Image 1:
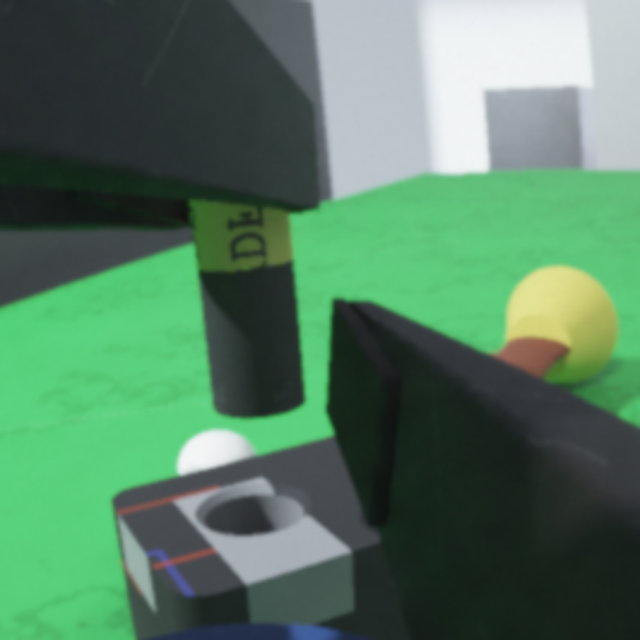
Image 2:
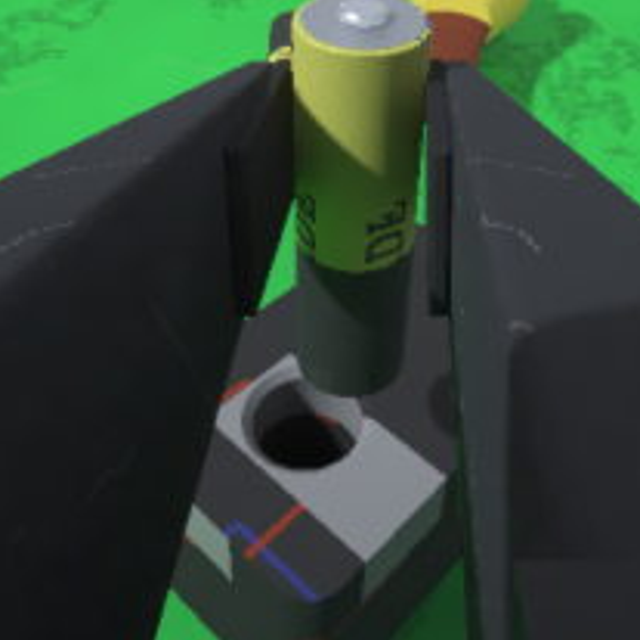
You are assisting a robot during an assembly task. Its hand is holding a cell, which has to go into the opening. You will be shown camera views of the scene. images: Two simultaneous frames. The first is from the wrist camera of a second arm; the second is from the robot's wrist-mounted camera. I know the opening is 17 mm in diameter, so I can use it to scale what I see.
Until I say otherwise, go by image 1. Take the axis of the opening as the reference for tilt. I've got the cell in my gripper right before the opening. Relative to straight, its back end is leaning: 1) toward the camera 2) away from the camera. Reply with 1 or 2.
2
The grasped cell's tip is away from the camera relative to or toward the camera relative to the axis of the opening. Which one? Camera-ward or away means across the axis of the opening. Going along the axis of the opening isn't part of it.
toward
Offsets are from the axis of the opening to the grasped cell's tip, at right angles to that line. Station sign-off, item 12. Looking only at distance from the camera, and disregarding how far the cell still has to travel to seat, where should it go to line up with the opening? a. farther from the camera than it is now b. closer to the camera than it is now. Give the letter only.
a
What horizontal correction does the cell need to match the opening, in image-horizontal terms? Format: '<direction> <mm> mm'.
left 3 mm
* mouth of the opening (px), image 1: (253, 508)
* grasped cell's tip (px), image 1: (259, 405)
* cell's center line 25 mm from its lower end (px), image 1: (243, 241)
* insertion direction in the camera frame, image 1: [0.12, 0.95, 0.29]
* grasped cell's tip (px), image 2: (350, 357)
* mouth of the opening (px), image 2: (307, 416)
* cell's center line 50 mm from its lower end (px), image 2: (363, 18)
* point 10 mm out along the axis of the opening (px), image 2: (308, 373)
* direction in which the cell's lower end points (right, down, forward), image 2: [-0.07, 0.82, 0.57]
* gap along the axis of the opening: 21 mm
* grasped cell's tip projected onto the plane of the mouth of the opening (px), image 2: (344, 451)
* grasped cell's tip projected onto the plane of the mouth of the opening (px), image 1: (271, 528)
